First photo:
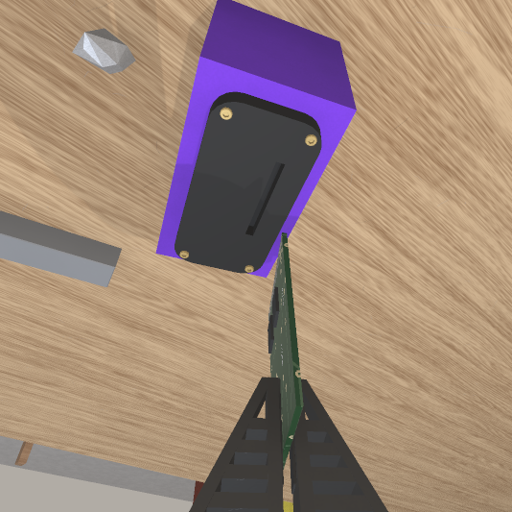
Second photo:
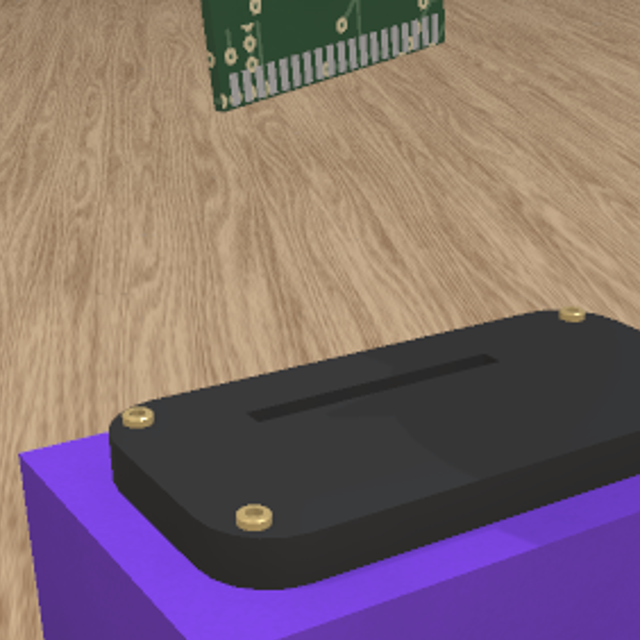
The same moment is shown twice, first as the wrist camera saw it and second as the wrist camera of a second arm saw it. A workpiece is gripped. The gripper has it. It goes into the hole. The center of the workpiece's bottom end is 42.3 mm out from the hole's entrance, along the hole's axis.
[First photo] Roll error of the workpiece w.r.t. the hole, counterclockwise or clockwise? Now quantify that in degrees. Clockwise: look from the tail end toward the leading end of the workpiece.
counterclockwise, 13°
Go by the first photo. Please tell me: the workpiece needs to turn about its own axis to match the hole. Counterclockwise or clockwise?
clockwise
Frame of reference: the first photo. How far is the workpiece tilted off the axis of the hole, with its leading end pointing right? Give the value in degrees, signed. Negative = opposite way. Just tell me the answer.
-3
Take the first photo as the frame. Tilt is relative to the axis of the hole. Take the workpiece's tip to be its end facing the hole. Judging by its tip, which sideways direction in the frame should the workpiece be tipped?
Right
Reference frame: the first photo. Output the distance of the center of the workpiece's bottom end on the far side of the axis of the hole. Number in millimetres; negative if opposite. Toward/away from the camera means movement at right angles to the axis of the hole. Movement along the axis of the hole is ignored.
-3.6
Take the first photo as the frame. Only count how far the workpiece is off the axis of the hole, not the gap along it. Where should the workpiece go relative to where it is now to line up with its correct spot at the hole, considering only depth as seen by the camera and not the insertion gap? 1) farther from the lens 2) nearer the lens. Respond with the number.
1
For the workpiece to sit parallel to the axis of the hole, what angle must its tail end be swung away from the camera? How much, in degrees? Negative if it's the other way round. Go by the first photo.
5
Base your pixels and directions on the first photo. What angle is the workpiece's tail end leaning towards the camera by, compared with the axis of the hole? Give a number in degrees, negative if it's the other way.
5
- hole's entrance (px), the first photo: [263, 201]
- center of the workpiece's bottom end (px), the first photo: [276, 276]
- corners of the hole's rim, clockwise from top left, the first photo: [276, 161], [285, 164], [253, 235], [245, 233]
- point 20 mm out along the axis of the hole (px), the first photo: [262, 236]
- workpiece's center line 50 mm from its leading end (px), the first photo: [285, 420]
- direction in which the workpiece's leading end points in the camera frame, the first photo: [-0.06, -0.65, 0.76]
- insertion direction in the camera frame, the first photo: [-0.01, -0.72, 0.70]
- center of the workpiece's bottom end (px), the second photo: [338, 74]
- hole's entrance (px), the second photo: [379, 385]
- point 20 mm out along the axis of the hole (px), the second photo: [384, 250]
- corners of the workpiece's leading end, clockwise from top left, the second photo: [215, 111], [435, 42], [444, 43], [224, 112]
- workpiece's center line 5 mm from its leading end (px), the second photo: [335, 32]
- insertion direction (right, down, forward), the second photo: [-0.01, 0.86, 0.52]
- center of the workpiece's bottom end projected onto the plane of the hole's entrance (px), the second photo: [333, 382]
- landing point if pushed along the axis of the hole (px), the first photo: [277, 195]
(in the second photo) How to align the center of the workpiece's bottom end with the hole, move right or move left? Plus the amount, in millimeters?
right, 6.6 mm
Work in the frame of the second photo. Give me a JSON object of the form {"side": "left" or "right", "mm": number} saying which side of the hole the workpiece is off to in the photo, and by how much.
{"side": "left", "mm": 6.6}
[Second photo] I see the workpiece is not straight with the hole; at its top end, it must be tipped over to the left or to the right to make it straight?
It must be tipped to the right.
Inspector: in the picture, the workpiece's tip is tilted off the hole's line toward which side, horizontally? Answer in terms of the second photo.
Right
